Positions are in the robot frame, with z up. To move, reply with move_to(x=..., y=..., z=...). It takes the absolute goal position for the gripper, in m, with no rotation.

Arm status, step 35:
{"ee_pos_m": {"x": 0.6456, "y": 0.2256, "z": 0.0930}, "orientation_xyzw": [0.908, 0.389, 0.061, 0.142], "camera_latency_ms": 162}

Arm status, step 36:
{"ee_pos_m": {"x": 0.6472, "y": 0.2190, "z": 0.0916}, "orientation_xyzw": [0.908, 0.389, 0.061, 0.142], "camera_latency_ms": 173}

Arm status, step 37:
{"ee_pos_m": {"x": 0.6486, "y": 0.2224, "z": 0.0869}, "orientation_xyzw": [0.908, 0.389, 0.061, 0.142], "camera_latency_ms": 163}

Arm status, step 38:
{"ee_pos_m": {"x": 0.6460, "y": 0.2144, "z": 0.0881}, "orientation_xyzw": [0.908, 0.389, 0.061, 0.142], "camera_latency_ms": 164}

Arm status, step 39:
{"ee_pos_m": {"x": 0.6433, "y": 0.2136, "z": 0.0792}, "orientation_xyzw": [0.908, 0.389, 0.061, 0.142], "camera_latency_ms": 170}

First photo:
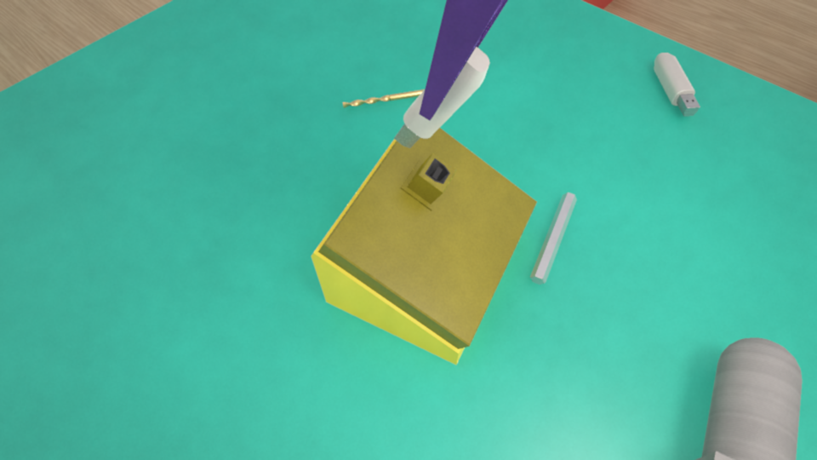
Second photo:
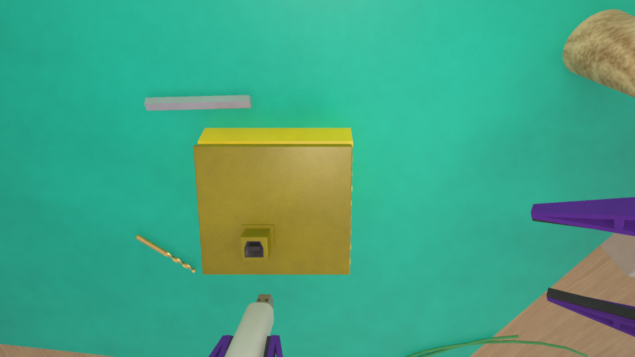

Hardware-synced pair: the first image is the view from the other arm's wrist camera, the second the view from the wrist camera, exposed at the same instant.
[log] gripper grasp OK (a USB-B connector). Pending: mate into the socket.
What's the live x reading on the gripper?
0.6433 m

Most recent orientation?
[0.908, 0.389, 0.061, 0.142]
